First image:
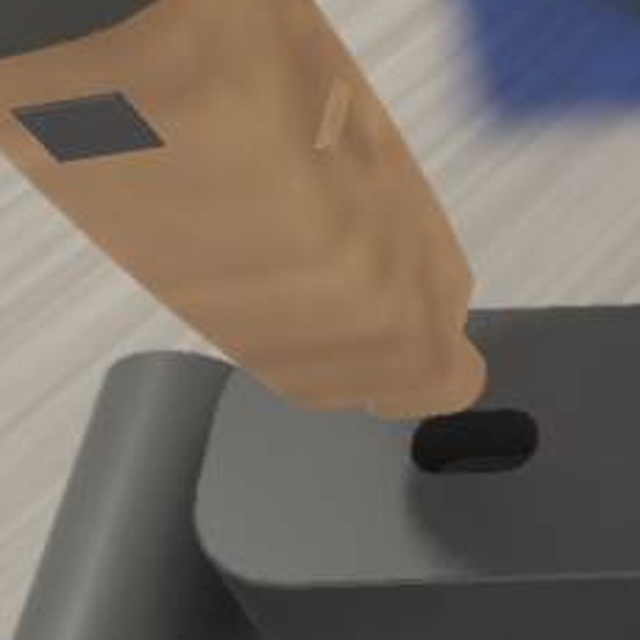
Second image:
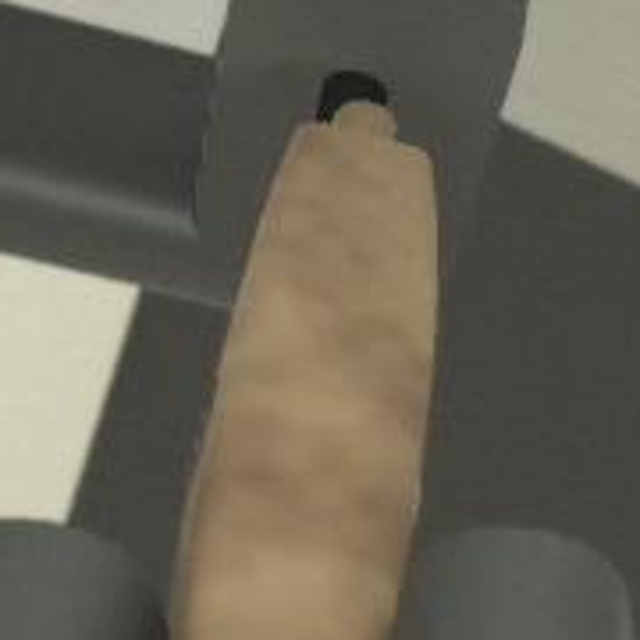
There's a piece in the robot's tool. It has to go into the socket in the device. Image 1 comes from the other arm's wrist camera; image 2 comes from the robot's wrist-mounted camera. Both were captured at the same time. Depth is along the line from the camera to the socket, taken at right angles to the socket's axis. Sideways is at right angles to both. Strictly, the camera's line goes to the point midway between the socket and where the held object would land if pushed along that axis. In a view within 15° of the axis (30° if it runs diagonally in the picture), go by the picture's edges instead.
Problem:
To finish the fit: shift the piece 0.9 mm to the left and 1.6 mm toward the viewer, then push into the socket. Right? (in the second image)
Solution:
No. That move goes the wrong way. Tilt the piece's back end 13 degrees away from the viewer, pivoting on its leading end. Roll it 3 degrees anticlockwise, as seen from its back end. Shift the piece 0.9 mm to the left and 1.6 mm away from the viewer. Then push it straight in.
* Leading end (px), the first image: (429, 388)
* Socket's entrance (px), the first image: (474, 441)
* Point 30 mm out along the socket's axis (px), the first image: (321, 77)
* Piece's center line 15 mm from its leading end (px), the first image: (287, 220)
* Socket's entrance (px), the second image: (350, 108)
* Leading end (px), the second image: (358, 143)
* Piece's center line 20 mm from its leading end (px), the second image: (324, 351)
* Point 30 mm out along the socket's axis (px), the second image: (270, 499)
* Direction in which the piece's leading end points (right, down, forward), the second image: [-0.06, -0.63, 0.77]
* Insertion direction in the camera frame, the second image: [0.02, -0.78, 0.63]
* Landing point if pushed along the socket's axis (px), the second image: (368, 95)
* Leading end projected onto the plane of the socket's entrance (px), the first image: (447, 429)
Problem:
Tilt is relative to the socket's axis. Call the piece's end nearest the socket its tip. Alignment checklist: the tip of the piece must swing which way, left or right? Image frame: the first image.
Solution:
left
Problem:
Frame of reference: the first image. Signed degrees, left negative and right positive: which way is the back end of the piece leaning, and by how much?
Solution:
-11°
